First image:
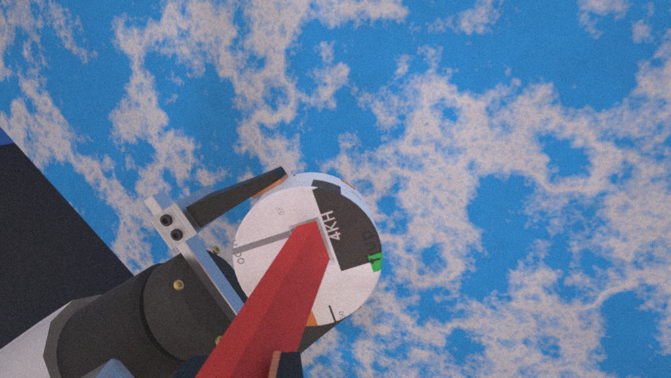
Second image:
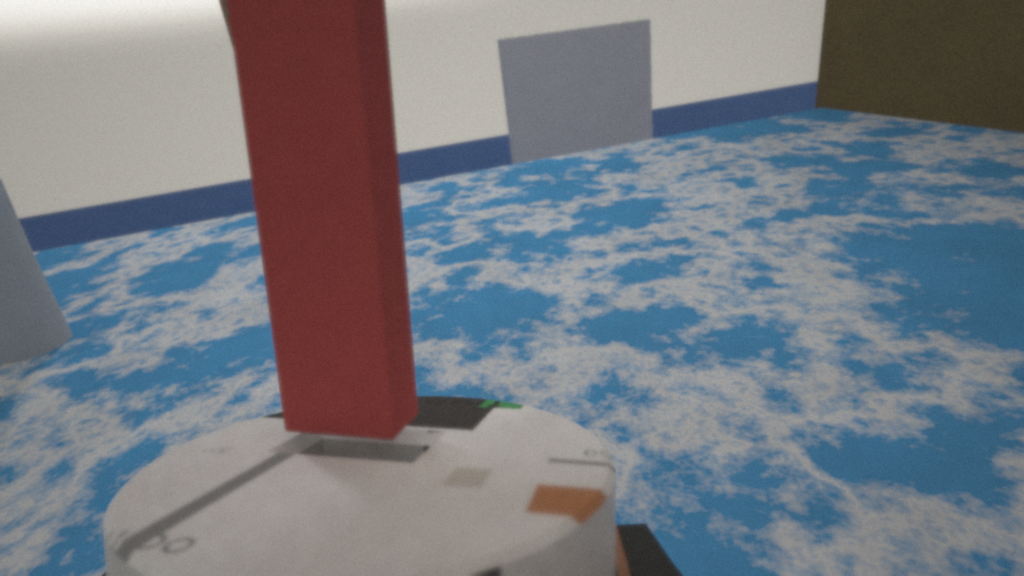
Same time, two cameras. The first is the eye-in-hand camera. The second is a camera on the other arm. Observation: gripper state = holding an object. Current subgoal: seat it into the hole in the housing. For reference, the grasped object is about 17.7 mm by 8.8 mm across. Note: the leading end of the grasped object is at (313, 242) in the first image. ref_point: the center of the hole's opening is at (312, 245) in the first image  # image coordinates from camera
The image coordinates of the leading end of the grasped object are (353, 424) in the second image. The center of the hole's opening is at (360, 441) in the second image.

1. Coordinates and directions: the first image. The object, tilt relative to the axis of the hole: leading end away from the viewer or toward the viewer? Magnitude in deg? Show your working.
Leading end at (313, 242)
50 mm back along its center line: (278, 312)
If it were straight, that would be at (302, 304)
The difference has a component of 12.2 px away from the viewer
At about 3.11 px/mm, that's 12.2 / 3.11 = 3.9 mm
Its back end leans asin(3.9 / 50) = 4° that way, so its leading end points toward the viewer
Answer: 4° toward
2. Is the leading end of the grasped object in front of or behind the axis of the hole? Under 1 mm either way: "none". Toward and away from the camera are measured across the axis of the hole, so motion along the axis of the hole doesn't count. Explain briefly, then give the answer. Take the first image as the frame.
The first image: leading end at (313, 242), hole at (312, 245)
The second image: leading end at (353, 424), hole at (360, 441)
Let g be the gap along the axis, d the offset away from the first image's camera, and s the offset to the right in the first image
s ≈ 0.3 mm
In the first image it looks -1.4 mm out along the axis: 0.37 g + 0.93 d = -1.4
In the second image it looks 2.7 mm out along the axis: 0.95 g - 0.26 d + 0.17 s = 2.7
Solving: g = 2.1 mm, d = -2.4 mm
Answer: in front
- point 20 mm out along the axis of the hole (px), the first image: (308, 265)
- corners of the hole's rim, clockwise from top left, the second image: (285, 448), (322, 427), (431, 434), (405, 457)
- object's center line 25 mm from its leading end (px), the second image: (336, 263)
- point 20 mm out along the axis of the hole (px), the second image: (356, 308)
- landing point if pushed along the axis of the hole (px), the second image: (353, 437)
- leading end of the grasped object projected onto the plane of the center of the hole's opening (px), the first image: (313, 240)
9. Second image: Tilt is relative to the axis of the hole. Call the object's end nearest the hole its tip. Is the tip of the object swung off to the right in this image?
Yes.
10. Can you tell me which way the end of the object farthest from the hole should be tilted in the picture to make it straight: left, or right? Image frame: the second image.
Right
